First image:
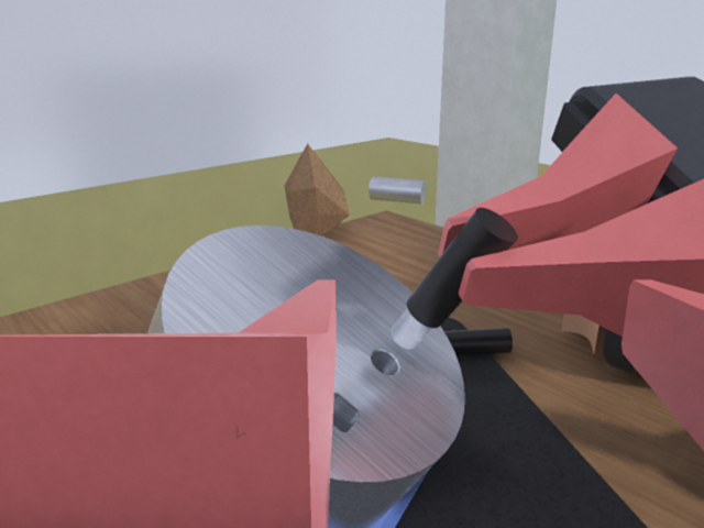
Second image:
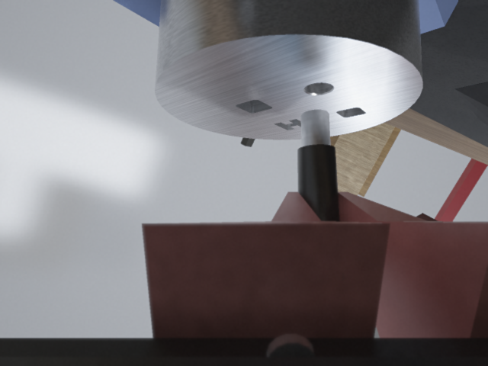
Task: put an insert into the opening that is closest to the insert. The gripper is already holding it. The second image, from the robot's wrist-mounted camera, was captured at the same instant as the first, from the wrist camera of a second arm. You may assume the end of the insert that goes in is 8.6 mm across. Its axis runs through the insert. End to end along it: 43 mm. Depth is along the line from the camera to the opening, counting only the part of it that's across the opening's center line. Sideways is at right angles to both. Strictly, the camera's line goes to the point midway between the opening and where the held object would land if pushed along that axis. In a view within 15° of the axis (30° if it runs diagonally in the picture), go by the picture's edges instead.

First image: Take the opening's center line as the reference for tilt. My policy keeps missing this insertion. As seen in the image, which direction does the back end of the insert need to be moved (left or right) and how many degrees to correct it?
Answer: Left, 2 degrees
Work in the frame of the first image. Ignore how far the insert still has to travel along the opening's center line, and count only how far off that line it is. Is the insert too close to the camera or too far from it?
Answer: Too far
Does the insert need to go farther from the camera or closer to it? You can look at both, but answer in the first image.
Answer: Closer to the camera, by 2.4 mm.
